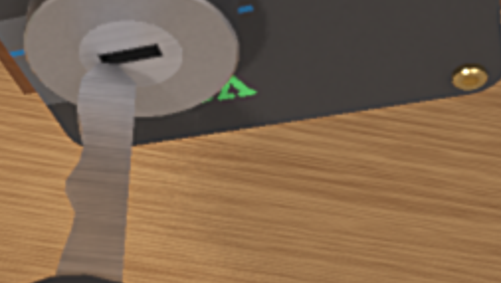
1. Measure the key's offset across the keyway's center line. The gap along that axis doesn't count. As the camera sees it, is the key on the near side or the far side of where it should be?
the far side

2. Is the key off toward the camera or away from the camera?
away from the camera

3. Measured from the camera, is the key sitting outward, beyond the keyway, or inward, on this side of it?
Outward

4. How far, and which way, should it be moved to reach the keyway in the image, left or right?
3 mm right

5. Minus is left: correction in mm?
3 mm

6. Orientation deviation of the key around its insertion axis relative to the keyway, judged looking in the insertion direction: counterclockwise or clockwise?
clockwise

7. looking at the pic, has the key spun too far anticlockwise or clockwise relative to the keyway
clockwise
